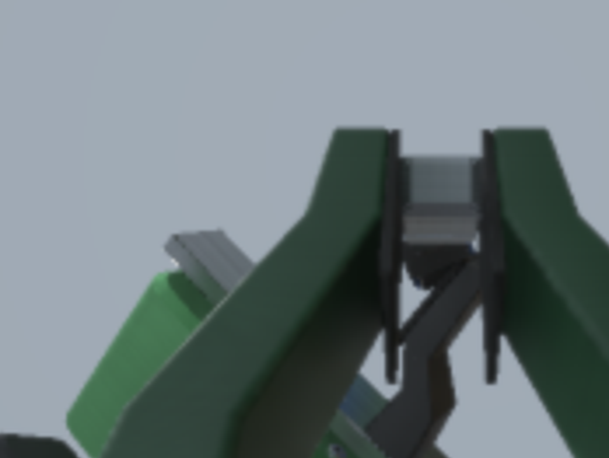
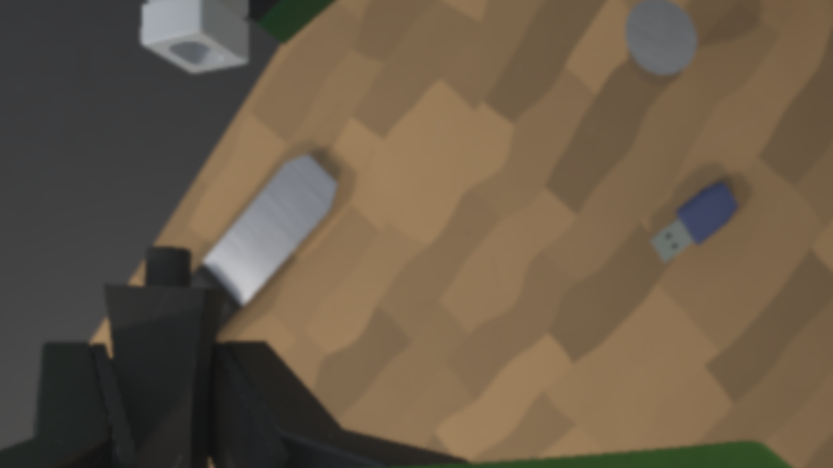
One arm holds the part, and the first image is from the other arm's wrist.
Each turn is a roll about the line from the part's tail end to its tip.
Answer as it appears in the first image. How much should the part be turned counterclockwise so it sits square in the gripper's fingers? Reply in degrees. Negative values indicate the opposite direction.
25
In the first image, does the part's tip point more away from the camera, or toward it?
toward
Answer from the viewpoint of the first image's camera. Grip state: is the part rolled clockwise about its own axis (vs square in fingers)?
yes
